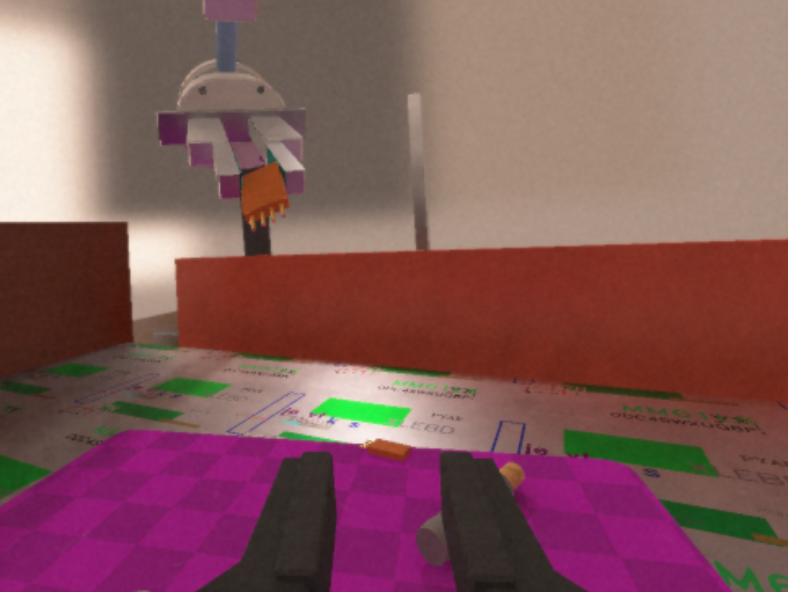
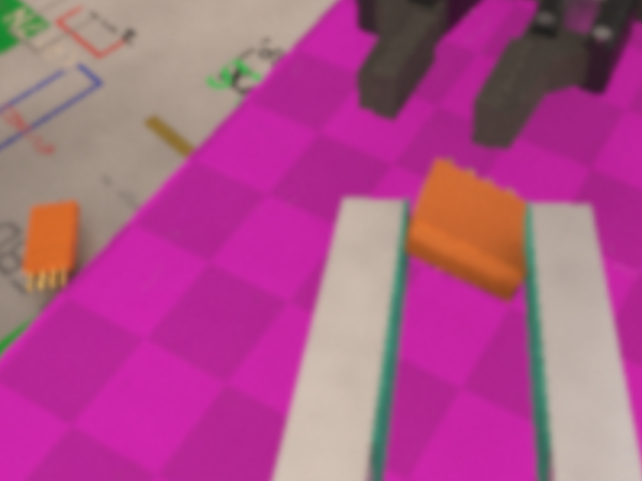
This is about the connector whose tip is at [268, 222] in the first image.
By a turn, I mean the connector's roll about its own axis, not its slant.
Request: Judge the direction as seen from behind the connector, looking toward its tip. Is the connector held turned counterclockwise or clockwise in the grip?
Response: clockwise
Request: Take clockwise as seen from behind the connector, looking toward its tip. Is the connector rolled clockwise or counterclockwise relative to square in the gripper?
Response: clockwise
